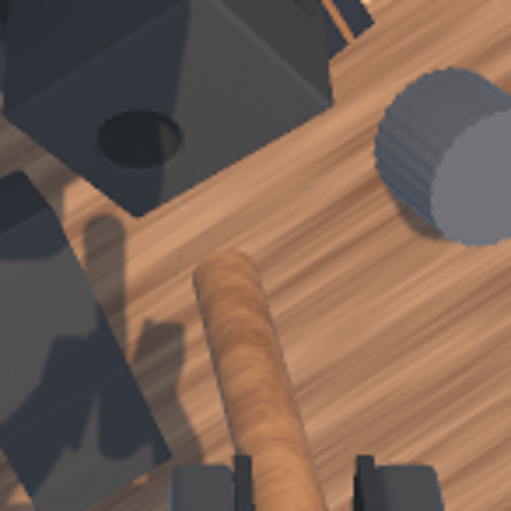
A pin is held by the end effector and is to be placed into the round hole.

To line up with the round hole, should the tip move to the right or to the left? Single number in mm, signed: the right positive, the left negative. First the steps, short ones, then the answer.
Tip at [224, 274], round hole at [139, 142]
Gap along the axis ≈ 7.4 mm
Pushed straight in, it lands at [222, 231]
Its miss has a component of 78.8 px to the right
Scale that way ≈ 7.89 px/mm
Offset = 78.8 / 7.89 = 10.0 mm
Answer: -10.0
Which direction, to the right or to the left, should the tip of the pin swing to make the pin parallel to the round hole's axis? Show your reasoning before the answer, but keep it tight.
Tip at [224, 274]
30 mm back along its center line: [273, 454]
If it were straight, that would be at [236, 474]
The difference has a component of 37.1 px to the right
At about 8.7 px/mm, that's 37.1 / 8.7 = 4.3 mm
Its back end leans asin(4.3 / 30) = 8° that way, so its tip points to the left
Answer: right
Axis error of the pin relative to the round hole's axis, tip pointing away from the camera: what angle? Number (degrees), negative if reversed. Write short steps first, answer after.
Tip at [224, 274]
30 mm back along its center line: [273, 454]
If it were straight, that would be at [236, 474]
The difference has a component of 15.4 px nearer to the camera
At about 4.81 px/mm, that's 15.4 / 4.81 = 3.2 mm
Its back end leans asin(3.2 / 30) = 6° that way, so its tip points further from the camera
Answer: +6
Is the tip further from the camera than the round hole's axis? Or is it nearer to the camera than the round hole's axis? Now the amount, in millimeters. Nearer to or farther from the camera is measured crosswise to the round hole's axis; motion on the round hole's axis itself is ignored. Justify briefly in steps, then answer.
Tip at [224, 274], round hole at [139, 142]
Gap along the axis ≈ 7.4 mm
Pushed straight in, it lands at [222, 231]
Its miss has a component of 91.5 px further from the camera
Scale that way ≈ 5.34 px/mm
Offset = 91.5 / 5.34 = 17.1 mm
Answer: further, 17.1 mm
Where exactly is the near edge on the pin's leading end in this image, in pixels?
[223, 250]
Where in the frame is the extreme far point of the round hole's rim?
[141, 171]
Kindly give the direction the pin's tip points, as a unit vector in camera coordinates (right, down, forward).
[-0.15, -0.66, 0.74]
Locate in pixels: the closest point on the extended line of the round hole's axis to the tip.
[140, 186]
